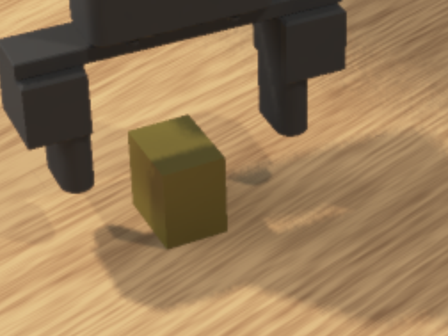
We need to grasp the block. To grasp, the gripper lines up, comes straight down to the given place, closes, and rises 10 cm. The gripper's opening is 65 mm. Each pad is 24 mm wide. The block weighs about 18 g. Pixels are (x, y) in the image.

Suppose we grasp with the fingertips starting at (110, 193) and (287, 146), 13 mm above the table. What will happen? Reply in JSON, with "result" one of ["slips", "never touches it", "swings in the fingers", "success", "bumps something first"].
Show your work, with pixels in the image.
Way in: clear.
The fingers overlap it by 17 mm from their tips.
Width at the pads: 23 mm
Once gripped, the pads press on it head-on.
Weight: about 18 g
Center of mass: (177, 181), 7 mm horizontally from the middle of where it's gripped
The pads can hold that.
Answer: {"result": "success"}
